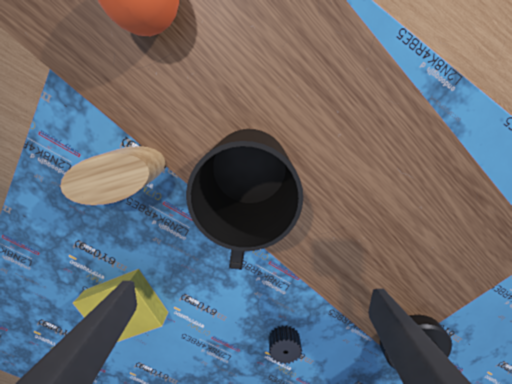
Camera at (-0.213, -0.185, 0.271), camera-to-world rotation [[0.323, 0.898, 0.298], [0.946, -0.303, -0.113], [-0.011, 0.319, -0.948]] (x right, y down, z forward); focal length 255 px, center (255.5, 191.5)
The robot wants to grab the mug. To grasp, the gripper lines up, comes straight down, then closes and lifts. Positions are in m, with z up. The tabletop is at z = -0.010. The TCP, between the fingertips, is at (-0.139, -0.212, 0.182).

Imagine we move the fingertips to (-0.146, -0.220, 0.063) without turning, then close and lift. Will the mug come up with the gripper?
Yes

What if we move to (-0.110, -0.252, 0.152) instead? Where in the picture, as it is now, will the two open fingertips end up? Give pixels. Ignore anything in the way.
(122, 314) and (292, 320)

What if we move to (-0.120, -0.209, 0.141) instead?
(187, 270) and (353, 275)

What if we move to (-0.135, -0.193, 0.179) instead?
(182, 285) and (414, 293)

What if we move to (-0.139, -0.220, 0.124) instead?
(165, 234) and (320, 239)
